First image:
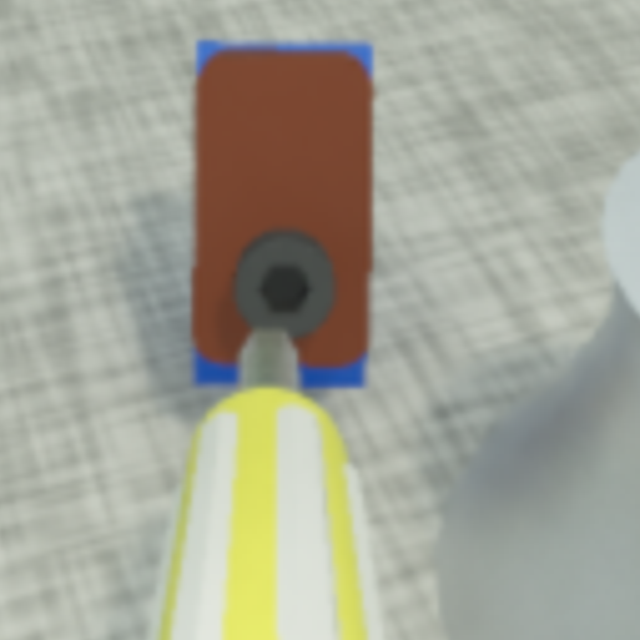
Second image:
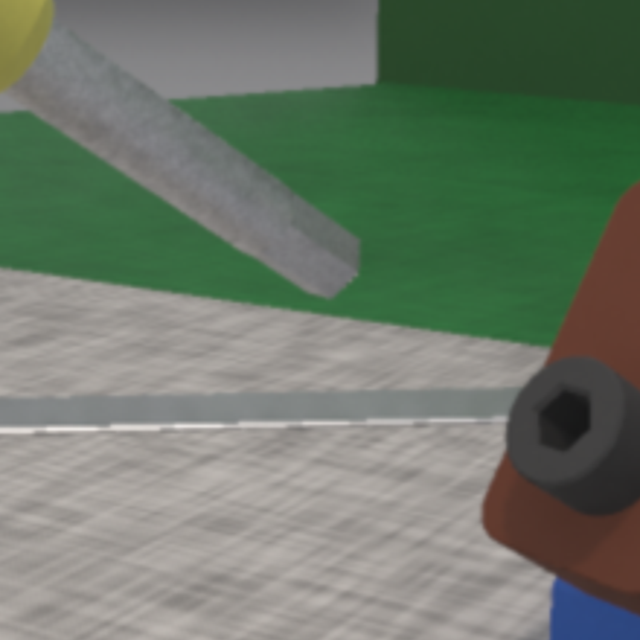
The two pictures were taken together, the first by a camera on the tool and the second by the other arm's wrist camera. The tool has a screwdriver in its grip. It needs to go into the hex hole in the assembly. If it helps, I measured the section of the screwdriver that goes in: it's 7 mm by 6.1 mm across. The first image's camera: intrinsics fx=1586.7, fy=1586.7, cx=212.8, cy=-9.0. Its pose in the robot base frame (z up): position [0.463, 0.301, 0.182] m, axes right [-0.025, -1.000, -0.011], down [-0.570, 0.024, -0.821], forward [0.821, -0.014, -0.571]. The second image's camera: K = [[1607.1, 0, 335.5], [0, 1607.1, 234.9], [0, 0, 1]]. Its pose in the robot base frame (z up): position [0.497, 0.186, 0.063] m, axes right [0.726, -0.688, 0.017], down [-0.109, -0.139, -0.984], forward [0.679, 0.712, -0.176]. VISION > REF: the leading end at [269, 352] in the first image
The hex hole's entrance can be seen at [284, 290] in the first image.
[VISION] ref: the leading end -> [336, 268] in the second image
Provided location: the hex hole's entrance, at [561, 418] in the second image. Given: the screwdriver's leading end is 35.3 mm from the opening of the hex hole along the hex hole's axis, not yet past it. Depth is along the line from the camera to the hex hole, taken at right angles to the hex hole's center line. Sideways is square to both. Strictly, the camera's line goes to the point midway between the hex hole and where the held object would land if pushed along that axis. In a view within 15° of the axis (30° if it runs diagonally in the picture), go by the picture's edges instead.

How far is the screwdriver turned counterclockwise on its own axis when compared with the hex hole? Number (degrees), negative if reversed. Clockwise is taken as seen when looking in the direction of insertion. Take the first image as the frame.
0
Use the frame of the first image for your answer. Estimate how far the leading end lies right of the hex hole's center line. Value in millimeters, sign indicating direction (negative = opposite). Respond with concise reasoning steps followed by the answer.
Leading end at [269, 352], hex hole at [284, 290]
Gap along the axis ≈ 35.3 mm
Pushed straight in, it lands at [269, 289]
Its miss has a component of 15.0 px left
Scale that way ≈ 6.86 px/mm
Offset = 15.0 / 6.86 = 2.2 mm
Answer: -2.2
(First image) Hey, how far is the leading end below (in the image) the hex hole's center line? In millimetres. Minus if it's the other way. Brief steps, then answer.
Leading end at [269, 352], hex hole at [284, 290]
Gap along the axis ≈ 35.3 mm
Pushed straight in, it lands at [269, 289]
Its miss has a component of 0.9 px up in the image
Scale that way ≈ 6.81 px/mm
Offset = 0.9 / 6.81 = 0.1 mm
Answer: -0.1
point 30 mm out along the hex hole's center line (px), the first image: [286, 343]
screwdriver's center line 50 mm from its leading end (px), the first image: [267, 493]
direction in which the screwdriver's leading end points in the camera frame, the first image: [0.04, -0.03, 1.00]
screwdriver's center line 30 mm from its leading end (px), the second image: [102, 106]
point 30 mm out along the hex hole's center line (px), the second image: [386, 297]
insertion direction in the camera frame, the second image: [0.64, 0.45, 0.63]
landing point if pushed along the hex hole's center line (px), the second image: [546, 413]
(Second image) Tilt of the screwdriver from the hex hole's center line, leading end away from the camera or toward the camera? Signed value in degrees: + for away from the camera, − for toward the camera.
0
